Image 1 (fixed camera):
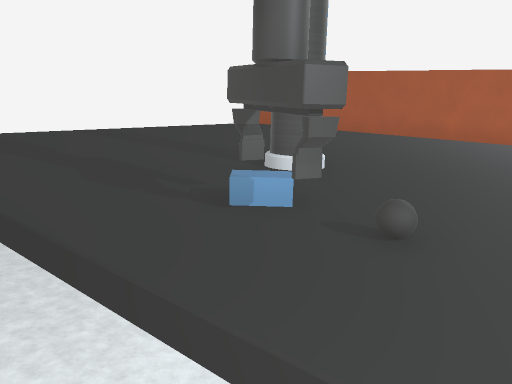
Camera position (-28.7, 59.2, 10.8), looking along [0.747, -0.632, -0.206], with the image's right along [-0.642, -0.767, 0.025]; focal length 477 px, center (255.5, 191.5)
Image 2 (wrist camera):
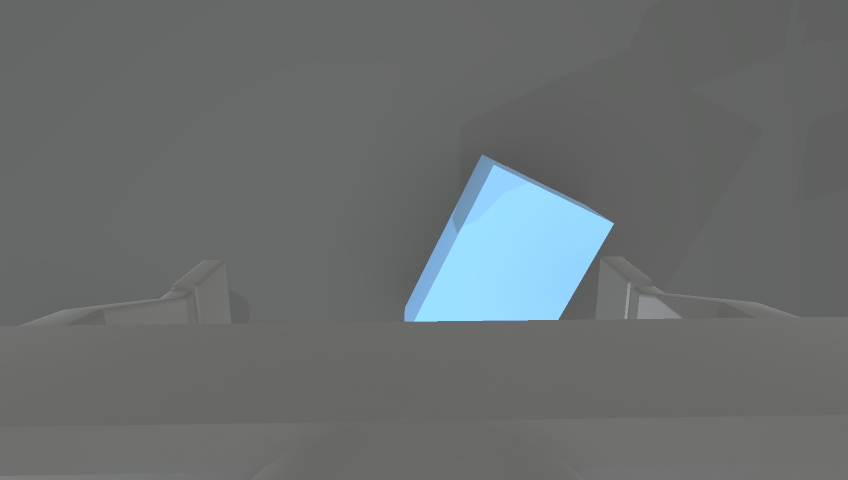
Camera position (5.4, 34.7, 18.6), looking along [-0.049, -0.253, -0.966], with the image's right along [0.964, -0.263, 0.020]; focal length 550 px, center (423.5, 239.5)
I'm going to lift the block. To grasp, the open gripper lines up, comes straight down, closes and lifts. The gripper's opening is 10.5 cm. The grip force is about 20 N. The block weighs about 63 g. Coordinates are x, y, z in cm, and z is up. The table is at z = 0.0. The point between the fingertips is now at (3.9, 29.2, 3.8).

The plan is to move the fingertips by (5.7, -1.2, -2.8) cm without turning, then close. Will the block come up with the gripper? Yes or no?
No

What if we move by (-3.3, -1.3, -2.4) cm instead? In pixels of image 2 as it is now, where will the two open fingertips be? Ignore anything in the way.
(172, 336) and (484, 332)

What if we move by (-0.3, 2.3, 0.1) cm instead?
(187, 232) and (570, 229)
